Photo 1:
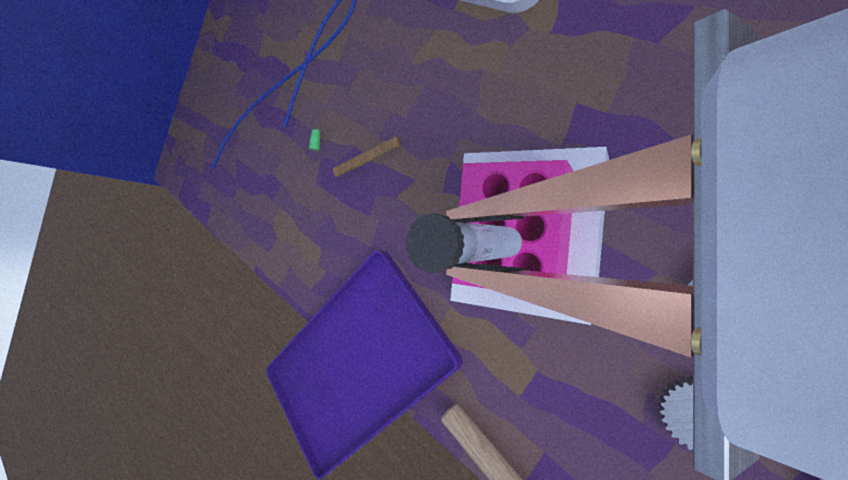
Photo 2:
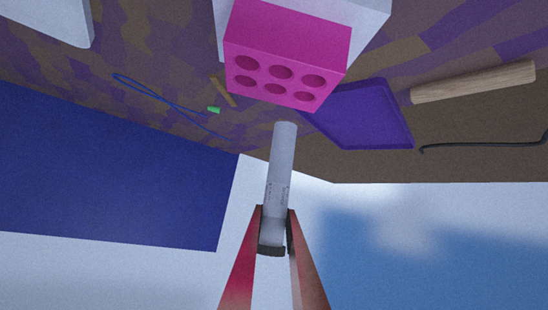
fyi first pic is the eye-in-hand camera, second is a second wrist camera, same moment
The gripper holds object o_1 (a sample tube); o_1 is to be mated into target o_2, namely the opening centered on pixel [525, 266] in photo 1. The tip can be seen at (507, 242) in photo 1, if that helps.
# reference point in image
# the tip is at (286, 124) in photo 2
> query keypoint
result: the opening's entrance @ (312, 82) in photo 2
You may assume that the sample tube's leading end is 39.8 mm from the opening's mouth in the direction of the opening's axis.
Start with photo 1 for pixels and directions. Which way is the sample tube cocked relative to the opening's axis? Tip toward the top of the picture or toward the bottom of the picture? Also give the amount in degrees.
Up, 3.3°

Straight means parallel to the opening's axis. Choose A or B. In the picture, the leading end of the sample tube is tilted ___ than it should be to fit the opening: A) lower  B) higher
B

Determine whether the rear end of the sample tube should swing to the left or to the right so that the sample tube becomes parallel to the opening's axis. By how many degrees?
Right, 0.2°

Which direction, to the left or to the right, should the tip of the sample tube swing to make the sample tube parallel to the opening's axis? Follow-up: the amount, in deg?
Left, 0.2°

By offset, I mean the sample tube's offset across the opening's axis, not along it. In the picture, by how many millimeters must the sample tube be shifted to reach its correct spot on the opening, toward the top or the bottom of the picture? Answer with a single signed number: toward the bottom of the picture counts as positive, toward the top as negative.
+14.7 mm
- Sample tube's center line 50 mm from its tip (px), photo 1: (475, 242)
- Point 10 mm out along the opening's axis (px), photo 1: (521, 266)
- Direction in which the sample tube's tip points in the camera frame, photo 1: [0.50, 0.00, 0.87]
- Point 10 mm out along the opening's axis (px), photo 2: (310, 93)
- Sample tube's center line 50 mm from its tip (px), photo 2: (277, 189)
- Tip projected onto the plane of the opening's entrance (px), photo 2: (294, 79)
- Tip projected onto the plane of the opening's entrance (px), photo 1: (524, 245)

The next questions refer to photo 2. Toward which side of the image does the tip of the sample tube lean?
Left

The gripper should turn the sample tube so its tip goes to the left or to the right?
So the tip goes to the right.
